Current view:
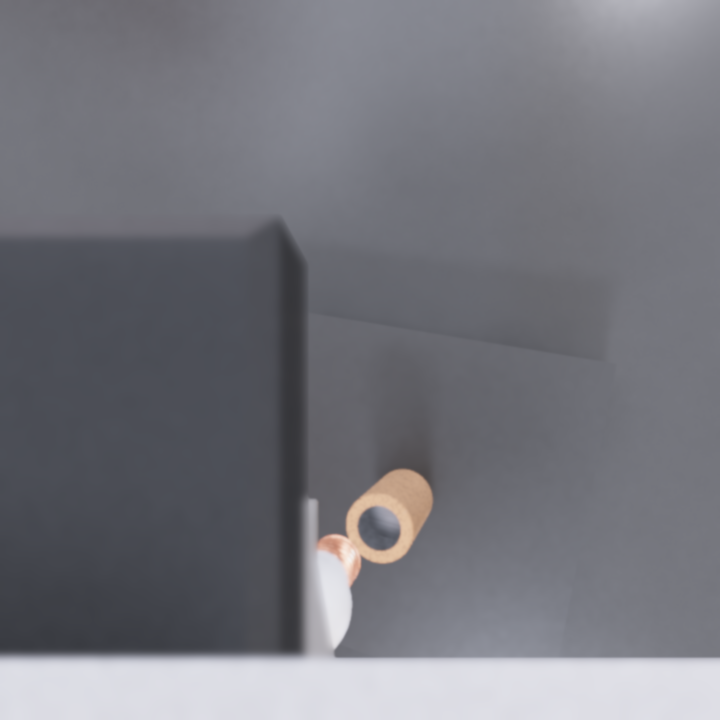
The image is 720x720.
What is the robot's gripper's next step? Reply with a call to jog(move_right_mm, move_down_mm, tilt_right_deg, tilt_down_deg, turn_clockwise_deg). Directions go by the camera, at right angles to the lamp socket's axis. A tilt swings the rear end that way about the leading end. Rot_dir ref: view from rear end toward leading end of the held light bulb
jog(2.3, 1.7, -2, 1, 0)
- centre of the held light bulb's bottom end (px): [337, 559]
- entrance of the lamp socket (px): [378, 528]
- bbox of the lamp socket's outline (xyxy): [357, 505, 401, 551]
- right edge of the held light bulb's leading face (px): [360, 561]
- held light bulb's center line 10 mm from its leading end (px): [323, 575]
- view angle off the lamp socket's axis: 23°
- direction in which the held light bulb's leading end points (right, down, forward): [0.25, 0.01, 0.97]
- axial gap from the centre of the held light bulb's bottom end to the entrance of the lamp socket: 30 mm
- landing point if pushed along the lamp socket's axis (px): [371, 521]
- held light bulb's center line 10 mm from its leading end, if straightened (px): [322, 575]
